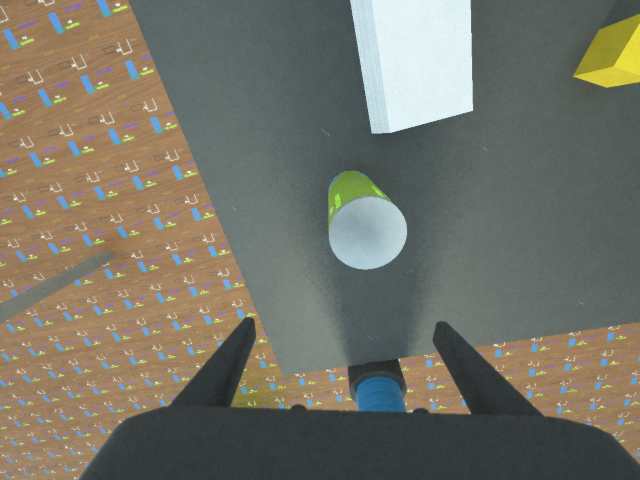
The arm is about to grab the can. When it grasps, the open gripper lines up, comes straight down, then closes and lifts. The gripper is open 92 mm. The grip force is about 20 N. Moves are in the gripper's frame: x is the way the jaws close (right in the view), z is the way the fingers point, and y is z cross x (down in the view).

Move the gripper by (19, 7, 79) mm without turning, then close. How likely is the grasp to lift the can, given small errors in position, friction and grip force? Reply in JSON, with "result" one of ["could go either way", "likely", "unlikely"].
{"result": "unlikely"}
